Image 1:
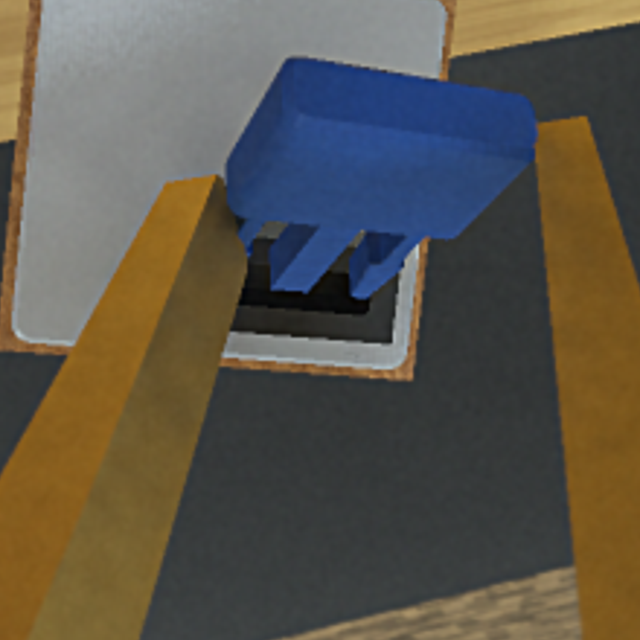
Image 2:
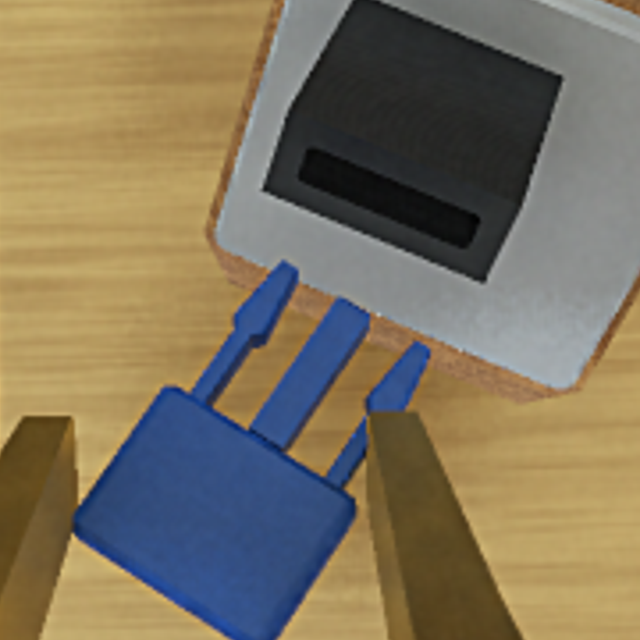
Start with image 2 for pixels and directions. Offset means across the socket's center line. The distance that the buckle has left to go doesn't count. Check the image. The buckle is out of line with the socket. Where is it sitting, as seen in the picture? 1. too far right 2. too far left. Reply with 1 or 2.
1
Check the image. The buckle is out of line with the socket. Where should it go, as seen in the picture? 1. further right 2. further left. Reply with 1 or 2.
2
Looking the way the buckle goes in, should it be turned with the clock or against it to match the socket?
With it
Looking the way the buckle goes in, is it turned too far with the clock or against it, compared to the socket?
Against it
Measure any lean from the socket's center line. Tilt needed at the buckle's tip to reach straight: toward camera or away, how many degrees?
Away, 32°
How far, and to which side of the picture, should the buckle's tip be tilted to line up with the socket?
10° to the left
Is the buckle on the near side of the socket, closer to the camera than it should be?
No
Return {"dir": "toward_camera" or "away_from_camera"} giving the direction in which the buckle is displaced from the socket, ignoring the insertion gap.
{"dir": "away_from_camera"}
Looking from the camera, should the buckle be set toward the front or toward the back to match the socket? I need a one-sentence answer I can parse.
It should be set toward the front.
